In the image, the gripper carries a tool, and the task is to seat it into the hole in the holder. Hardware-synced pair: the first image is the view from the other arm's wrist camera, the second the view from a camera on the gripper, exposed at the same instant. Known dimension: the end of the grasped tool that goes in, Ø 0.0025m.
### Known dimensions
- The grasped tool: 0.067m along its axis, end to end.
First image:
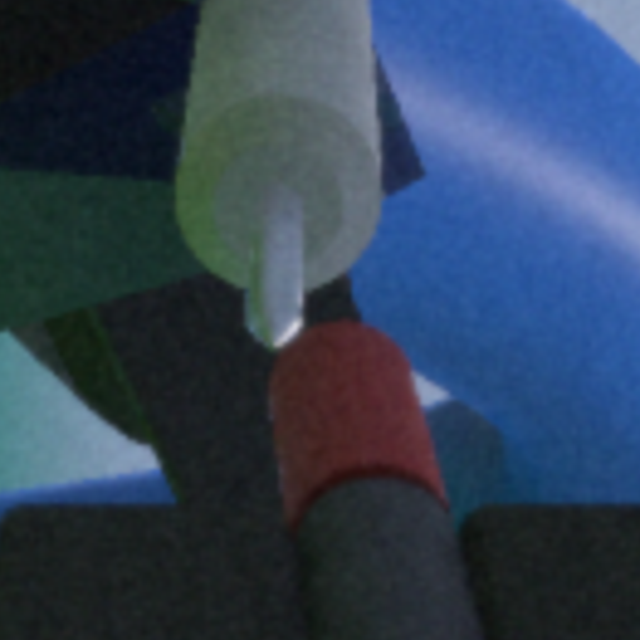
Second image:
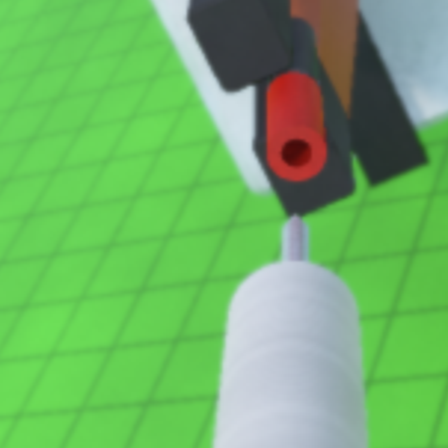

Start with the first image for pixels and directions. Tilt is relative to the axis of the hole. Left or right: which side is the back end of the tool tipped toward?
Right

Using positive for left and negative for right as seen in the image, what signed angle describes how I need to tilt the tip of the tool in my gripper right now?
-3.5°

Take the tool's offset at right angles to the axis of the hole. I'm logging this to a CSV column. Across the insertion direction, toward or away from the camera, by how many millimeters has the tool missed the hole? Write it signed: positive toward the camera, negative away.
-1

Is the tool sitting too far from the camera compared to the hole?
Yes

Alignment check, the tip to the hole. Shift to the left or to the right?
right
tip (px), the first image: (272, 345)
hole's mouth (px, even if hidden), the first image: (341, 389)
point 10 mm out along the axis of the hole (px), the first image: (325, 311)
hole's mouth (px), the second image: (296, 153)
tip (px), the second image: (295, 217)
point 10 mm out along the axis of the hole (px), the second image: (298, 193)
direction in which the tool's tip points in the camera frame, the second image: [0.00, -0.29, 0.96]
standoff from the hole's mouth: 9 mm
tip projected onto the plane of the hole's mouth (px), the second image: (294, 178)
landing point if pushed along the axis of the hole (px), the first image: (283, 420)

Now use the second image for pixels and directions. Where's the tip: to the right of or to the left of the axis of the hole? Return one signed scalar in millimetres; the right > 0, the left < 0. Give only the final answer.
0
